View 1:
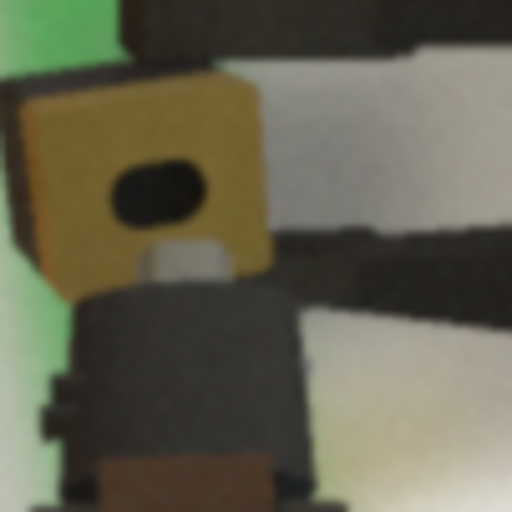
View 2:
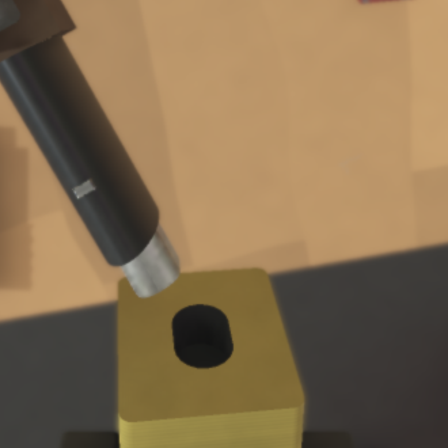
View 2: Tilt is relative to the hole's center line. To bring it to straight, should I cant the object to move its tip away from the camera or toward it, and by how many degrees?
Tip away from the camera, 17°
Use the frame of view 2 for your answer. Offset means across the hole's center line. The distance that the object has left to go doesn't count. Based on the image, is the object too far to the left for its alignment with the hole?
Yes
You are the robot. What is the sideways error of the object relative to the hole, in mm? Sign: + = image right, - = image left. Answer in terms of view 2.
-5 mm
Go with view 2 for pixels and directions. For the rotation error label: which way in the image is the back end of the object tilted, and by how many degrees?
Left, 29°
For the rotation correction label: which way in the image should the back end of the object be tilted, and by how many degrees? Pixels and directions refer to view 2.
Right, 29°
